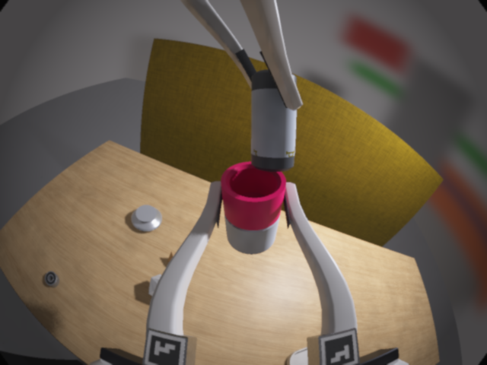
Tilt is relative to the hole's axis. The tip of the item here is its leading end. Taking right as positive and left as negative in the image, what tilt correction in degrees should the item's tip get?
-2°

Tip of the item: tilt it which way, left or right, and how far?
2° to the left

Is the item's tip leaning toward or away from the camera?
It's leaning toward the camera.

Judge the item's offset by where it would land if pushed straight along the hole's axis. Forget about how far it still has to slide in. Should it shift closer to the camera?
Yes

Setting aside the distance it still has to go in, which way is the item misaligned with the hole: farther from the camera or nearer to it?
Farther

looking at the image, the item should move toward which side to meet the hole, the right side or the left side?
the left side

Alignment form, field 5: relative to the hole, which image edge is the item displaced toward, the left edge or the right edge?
Right edge

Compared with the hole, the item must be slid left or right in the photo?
Left
